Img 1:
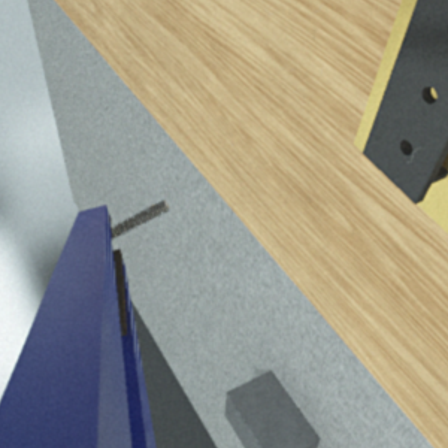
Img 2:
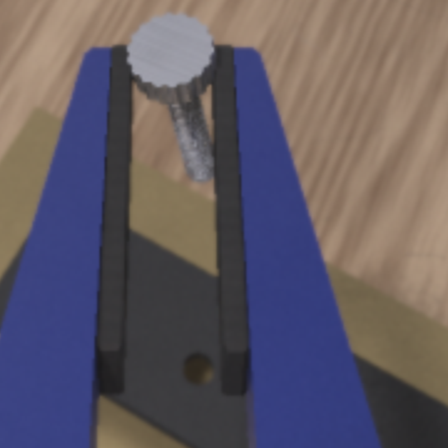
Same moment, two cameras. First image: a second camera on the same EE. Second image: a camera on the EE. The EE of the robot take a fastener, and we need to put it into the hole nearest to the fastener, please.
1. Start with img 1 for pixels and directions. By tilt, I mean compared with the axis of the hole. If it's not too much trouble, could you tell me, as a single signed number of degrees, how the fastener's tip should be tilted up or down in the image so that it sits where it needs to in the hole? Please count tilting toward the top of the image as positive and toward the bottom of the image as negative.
-5°
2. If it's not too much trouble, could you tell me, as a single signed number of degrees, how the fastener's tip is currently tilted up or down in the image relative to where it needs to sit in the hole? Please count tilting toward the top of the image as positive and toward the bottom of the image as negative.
+5°
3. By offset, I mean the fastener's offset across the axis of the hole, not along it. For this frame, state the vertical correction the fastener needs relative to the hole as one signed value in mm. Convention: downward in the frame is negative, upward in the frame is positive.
+0.7 mm
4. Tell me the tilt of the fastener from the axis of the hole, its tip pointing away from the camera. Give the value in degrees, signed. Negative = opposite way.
-9
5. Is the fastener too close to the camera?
No.
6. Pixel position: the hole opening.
(429, 95)
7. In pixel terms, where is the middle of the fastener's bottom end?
(166, 205)
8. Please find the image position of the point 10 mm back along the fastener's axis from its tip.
(134, 221)
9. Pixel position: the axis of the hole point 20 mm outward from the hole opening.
(374, 117)
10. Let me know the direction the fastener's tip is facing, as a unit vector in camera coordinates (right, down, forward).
[0.89, -0.46, 0.04]
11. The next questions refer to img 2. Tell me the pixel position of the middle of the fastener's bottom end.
(202, 169)
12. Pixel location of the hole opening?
(198, 368)
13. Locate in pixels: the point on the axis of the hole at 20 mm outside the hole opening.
(200, 335)
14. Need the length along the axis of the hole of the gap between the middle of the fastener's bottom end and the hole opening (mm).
88.7
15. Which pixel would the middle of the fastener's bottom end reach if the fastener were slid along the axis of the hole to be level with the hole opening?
(193, 366)
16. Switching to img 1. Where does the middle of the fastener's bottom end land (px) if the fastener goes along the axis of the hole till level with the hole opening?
(428, 98)
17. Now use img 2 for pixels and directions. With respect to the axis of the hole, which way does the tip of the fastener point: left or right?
right
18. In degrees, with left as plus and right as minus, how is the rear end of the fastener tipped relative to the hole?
+8°
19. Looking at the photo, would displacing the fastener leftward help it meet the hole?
No
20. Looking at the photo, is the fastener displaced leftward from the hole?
Yes
